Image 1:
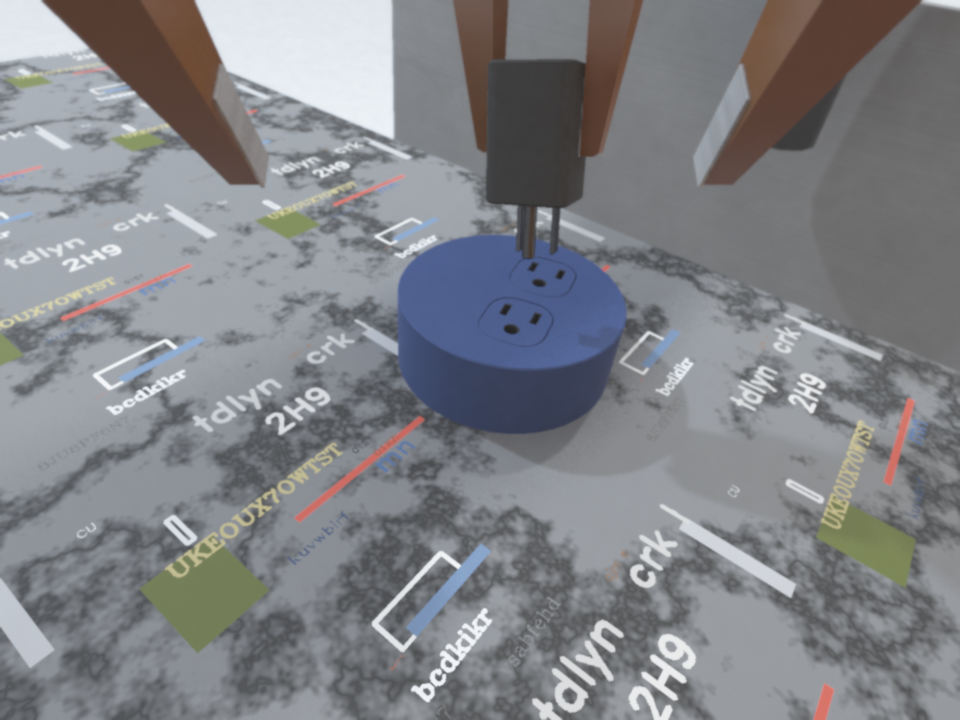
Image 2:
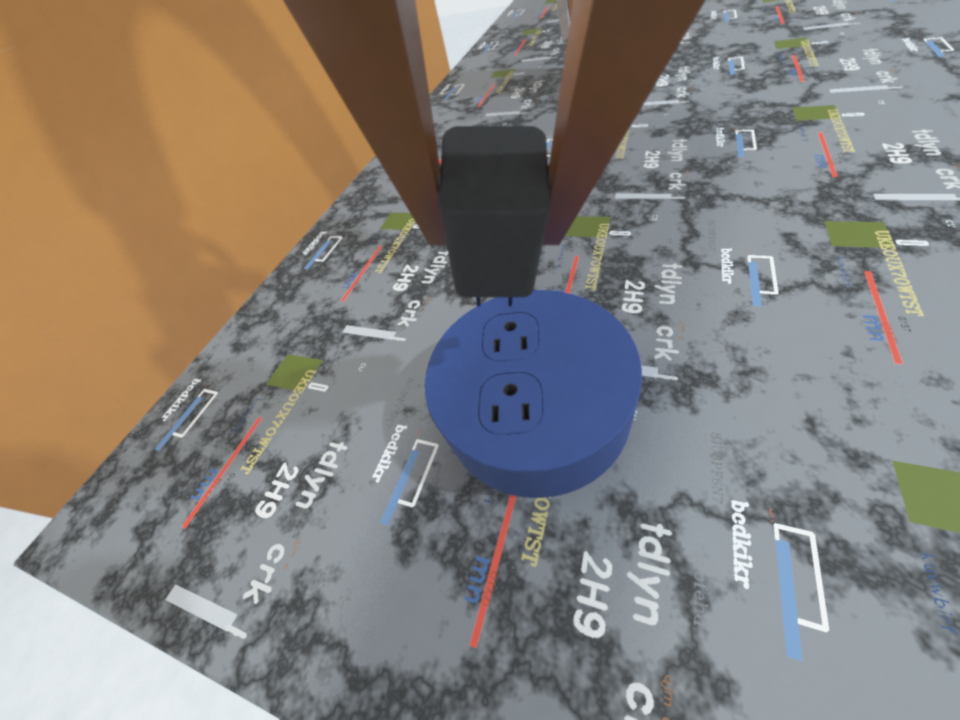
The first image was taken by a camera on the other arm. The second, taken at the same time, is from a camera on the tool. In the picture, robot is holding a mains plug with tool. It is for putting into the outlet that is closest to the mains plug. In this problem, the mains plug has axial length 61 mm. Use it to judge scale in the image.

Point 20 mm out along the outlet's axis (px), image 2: [503, 306]
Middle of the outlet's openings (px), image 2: [510, 335]
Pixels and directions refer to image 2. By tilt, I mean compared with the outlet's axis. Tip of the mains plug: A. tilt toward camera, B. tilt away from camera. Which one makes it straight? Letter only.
A
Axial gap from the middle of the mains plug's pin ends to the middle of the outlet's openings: 30.8 mm
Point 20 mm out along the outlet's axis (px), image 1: [523, 278]
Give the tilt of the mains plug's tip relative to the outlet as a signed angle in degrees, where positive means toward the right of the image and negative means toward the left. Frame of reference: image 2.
-7°
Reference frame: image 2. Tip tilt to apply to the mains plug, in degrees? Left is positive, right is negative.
-7°
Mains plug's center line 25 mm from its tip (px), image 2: [494, 251]
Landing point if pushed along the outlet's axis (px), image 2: [505, 336]
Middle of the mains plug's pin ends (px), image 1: [532, 254]
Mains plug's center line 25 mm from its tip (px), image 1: [536, 181]
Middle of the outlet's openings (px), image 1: [516, 320]
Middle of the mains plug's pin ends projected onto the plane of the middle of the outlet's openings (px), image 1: [521, 322]
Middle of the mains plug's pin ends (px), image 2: [494, 289]
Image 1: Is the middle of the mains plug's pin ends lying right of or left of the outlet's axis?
Right
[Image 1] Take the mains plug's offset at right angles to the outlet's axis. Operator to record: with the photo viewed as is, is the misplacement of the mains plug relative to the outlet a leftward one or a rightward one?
Rightward
